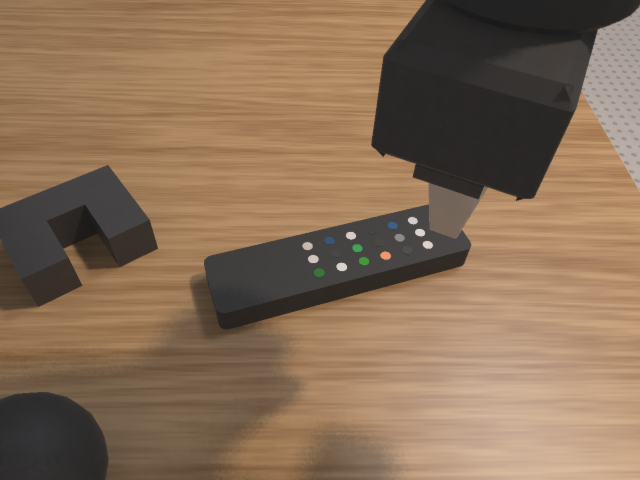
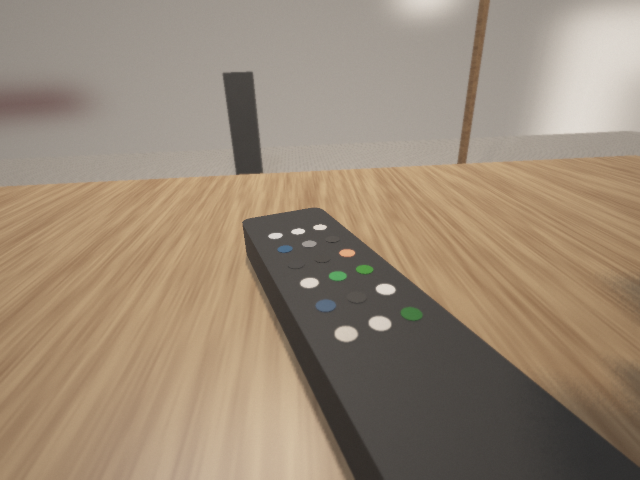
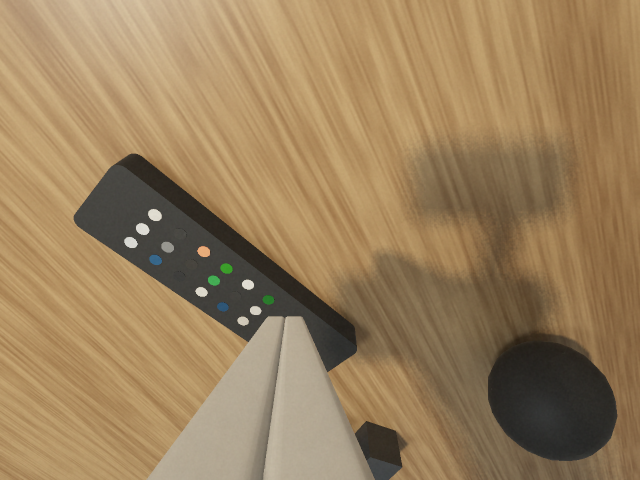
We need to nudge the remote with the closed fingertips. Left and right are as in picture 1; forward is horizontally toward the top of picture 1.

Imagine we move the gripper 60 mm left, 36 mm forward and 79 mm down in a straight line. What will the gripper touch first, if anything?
Nothing
